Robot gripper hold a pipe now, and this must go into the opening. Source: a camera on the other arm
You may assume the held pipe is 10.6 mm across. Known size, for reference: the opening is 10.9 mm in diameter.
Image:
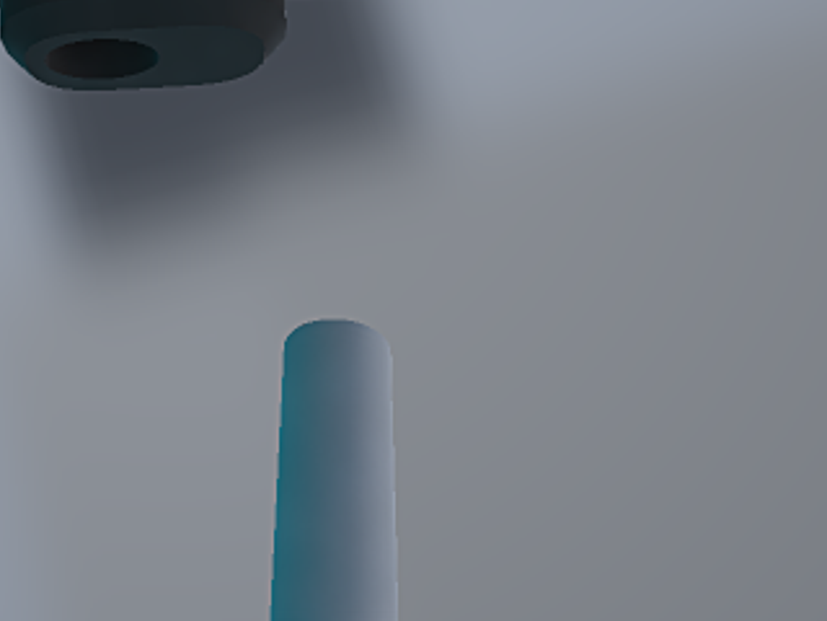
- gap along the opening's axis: 25.7 mm
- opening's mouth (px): [102, 59]
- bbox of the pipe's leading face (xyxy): [284, 319, 390, 380]
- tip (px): [337, 350]
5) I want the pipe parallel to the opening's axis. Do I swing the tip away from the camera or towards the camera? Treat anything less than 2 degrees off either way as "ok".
towards
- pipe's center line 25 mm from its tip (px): [334, 608]
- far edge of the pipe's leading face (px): [332, 380]
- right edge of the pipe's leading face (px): [390, 354]
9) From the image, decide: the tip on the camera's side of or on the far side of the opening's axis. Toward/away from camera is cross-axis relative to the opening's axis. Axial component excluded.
far side
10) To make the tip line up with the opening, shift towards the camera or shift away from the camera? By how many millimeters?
towards, 18.3 mm
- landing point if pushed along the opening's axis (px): [312, 105]
